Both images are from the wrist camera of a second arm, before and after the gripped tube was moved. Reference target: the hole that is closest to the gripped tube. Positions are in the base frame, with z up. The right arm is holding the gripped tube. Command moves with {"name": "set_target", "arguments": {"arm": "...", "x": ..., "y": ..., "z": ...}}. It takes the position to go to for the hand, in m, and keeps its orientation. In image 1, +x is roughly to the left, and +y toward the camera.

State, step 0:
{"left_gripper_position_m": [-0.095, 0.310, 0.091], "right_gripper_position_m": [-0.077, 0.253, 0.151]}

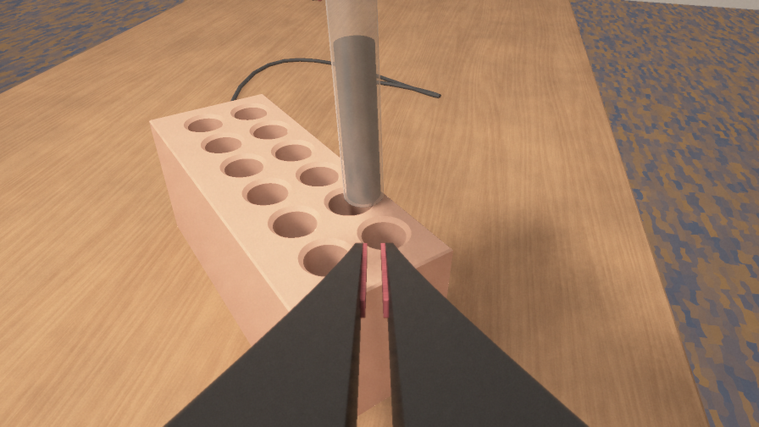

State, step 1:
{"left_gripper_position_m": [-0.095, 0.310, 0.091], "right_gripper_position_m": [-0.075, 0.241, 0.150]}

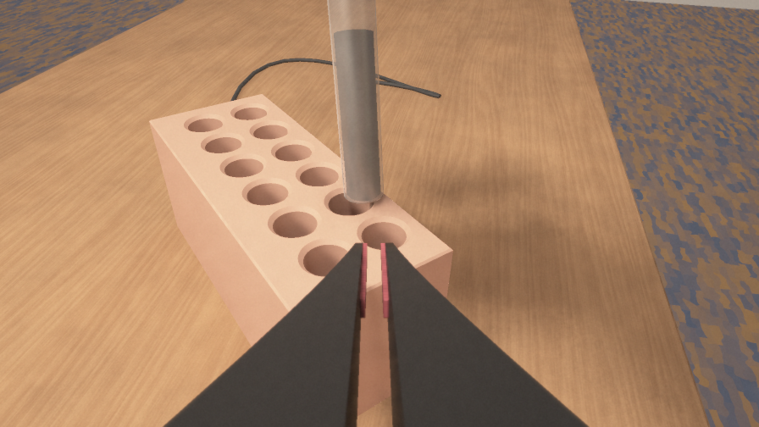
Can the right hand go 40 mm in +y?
{"name": "set_target", "arguments": {"arm": "right", "x": -0.075, "y": 0.281, "z": 0.150}}
